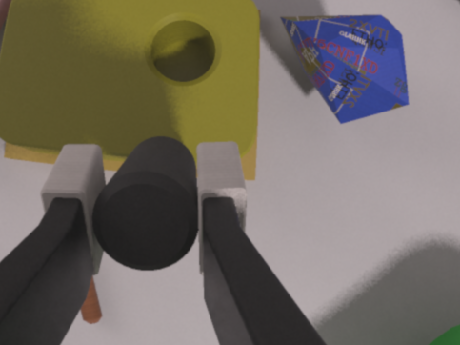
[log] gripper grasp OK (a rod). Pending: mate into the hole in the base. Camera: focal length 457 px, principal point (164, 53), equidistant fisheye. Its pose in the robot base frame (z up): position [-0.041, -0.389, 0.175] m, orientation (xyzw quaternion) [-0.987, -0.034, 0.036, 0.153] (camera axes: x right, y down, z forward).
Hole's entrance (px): (183, 48)
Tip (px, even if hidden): (161, 169)
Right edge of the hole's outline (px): (215, 47)
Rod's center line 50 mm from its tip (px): (145, 222)
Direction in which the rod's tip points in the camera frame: [0.06, 0.04, 1.00]
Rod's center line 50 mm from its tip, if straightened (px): (144, 154)

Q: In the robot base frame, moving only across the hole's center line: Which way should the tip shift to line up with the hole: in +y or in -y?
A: +y

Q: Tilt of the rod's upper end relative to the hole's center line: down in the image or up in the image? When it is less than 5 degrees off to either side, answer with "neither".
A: Down

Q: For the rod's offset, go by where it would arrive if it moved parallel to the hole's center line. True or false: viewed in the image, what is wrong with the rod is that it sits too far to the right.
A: False

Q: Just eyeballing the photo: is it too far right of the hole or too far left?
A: It's too far left.

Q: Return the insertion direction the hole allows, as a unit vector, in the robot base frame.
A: [0.00, 0.00, -1.00]

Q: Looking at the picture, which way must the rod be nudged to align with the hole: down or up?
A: Up

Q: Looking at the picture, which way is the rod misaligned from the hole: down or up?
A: Down

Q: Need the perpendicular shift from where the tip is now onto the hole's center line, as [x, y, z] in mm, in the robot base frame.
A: [3.5, 40.3, 0.0]

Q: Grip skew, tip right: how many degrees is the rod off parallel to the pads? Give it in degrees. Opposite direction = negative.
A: 0

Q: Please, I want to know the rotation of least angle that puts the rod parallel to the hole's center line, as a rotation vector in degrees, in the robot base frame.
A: [-15, -1, 0]
